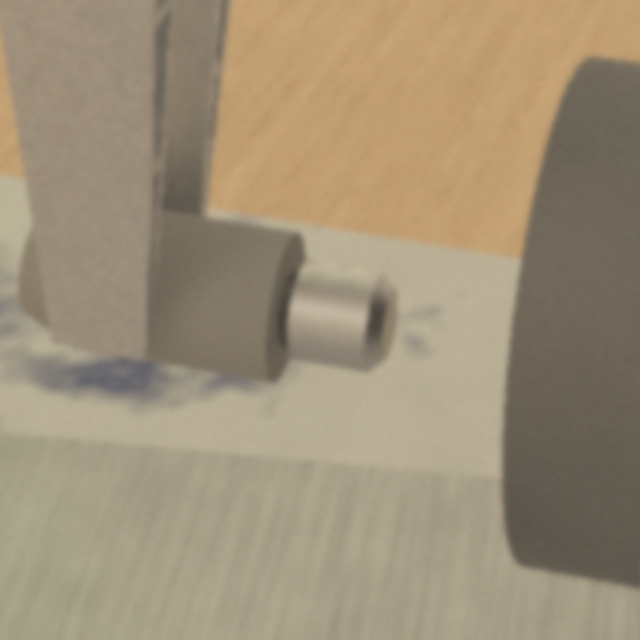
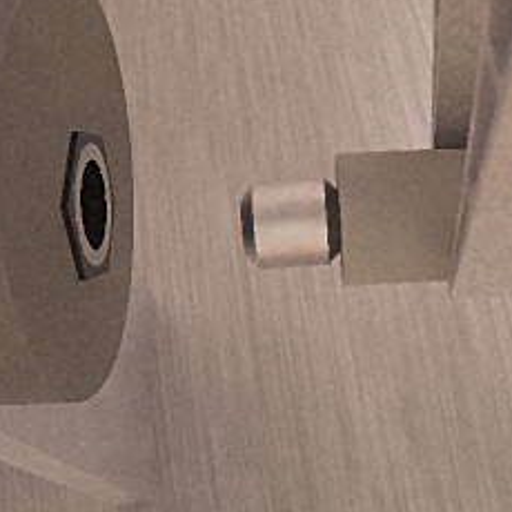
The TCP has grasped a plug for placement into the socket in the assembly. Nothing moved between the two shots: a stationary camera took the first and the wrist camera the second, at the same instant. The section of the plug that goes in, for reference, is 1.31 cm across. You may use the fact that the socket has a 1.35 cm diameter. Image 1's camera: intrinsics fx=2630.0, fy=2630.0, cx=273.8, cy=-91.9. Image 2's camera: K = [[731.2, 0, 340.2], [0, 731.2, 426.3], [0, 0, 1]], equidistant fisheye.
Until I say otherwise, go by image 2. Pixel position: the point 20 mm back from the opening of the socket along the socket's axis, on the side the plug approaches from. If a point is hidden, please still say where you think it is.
(229, 196)
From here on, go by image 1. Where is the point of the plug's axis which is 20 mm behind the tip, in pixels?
(242, 299)
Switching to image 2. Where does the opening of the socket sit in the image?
(94, 204)
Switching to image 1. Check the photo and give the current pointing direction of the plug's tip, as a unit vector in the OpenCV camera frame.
[0.96, 0.13, -0.24]
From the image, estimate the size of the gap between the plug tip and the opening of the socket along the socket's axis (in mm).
22
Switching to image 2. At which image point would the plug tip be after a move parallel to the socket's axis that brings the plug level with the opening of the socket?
(102, 234)
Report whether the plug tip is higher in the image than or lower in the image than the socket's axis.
lower
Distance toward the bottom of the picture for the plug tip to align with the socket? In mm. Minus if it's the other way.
-5
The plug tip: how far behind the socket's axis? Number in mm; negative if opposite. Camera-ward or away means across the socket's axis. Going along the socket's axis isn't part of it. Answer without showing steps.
4
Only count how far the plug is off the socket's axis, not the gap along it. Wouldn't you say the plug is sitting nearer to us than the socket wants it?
No
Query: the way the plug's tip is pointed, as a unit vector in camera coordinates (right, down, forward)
[-1.00, 0.07, -0.01]
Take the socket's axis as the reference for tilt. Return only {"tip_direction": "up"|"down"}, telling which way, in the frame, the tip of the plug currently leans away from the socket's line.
{"tip_direction": "down"}
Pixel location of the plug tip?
(244, 226)
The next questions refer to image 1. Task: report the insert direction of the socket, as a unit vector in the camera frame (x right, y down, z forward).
[0.95, 0.11, -0.28]
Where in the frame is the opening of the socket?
(552, 321)
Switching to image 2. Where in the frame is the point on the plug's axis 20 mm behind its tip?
(379, 217)
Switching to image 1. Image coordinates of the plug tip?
(390, 325)
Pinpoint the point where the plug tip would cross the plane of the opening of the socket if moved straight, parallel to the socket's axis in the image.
(554, 351)
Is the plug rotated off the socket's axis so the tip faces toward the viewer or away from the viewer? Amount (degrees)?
2.7° away
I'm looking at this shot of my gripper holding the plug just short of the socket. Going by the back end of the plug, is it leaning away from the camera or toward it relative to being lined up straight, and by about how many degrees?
Toward the camera, 2.7°
